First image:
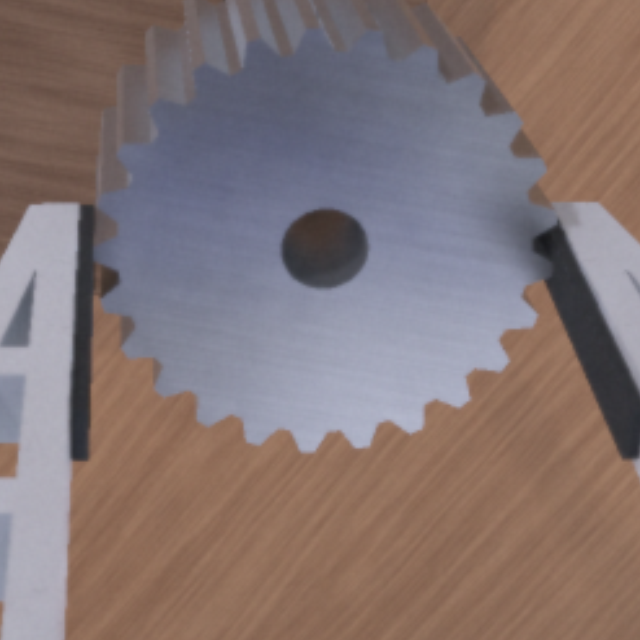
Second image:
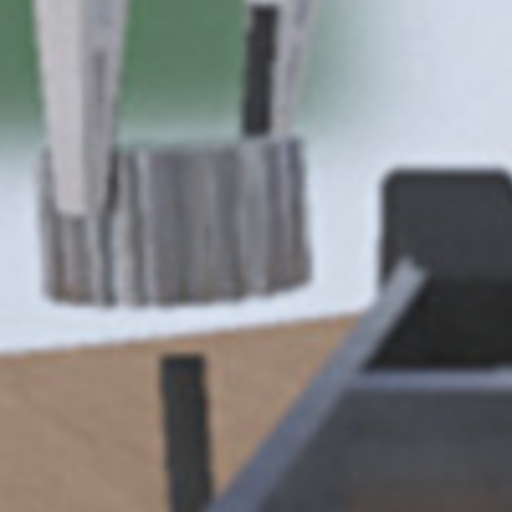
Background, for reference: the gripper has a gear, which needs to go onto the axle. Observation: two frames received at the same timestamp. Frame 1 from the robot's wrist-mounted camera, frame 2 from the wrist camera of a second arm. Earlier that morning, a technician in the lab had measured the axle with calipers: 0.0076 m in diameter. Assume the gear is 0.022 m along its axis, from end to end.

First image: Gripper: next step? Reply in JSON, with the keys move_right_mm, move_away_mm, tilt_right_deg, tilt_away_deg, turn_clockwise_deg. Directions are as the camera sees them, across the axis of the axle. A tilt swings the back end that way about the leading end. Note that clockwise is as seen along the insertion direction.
{"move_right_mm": 0.1, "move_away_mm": 0.0, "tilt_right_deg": 0, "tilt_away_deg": 0, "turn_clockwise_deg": 0}
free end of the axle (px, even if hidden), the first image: (287, 121)
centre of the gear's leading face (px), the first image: (297, 157)
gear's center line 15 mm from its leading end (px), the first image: (314, 215)
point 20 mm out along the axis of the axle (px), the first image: (308, 191)
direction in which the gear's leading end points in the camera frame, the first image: [0.00, -0.29, 0.96]
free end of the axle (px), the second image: (181, 357)
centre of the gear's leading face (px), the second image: (177, 289)
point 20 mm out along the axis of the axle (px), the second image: (174, 230)
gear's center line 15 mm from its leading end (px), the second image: (171, 193)
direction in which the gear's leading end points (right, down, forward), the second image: [0.06, 0.99, -0.11]
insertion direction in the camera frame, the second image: [0.06, 0.99, -0.11]
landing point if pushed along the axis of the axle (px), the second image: (181, 357)
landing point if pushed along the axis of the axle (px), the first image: (286, 121)
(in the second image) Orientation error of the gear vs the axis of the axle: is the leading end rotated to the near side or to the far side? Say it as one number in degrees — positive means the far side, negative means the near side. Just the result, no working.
0
